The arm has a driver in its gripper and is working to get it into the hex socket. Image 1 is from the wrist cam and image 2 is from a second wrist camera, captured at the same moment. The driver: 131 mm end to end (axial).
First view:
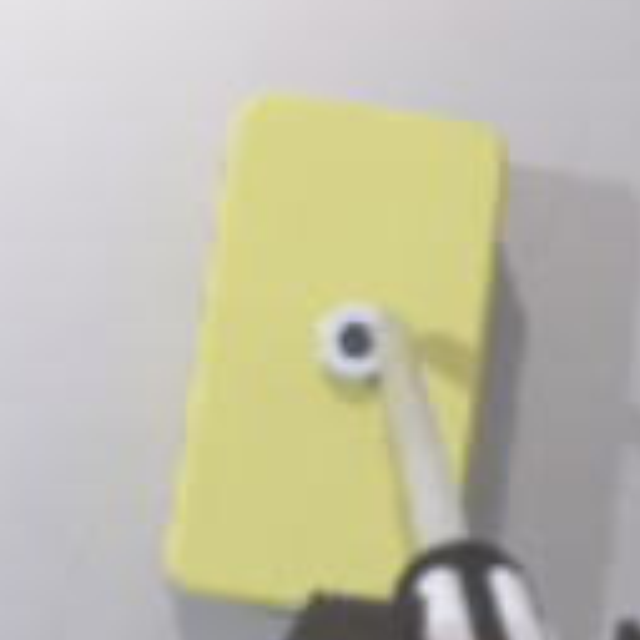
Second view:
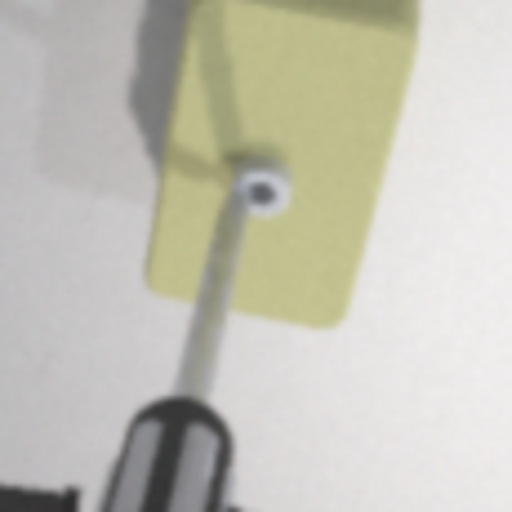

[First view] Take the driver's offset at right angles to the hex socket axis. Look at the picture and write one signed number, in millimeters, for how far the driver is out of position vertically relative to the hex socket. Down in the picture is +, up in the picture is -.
-1.0 mm

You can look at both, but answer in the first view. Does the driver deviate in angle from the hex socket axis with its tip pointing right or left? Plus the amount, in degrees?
2.1° right

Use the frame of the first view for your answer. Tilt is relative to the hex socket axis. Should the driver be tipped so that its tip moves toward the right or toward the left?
Its tip should move toward the left.

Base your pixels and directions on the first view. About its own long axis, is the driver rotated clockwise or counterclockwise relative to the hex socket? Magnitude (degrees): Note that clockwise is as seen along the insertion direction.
Can't tell exactly from this view: somewhere between 17.0° clockwise and 14.0° counterclockwise. I'd look again from closer, or from another side.

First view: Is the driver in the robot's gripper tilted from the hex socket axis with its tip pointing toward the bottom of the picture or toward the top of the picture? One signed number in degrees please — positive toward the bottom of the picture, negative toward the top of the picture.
-20.3

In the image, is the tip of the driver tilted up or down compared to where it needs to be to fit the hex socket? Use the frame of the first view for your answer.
up

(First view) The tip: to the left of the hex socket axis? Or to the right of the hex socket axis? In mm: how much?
3.6 mm right

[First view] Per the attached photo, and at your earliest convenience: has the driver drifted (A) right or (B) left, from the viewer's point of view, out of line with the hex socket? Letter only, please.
A
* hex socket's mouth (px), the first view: (356,340)
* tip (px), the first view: (388,331)
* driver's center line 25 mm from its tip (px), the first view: (404,392)
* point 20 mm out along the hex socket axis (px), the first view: (375,325)
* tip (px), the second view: (235,203)
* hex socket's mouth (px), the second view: (260,194)
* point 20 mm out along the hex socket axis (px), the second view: (244,278)
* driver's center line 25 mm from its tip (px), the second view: (222,257)
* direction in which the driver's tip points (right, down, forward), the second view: [0.12, -0.27, 0.96]
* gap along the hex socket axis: 1.8 mm
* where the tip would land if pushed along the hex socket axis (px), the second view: (236,196)
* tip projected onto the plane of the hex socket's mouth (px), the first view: (387,333)
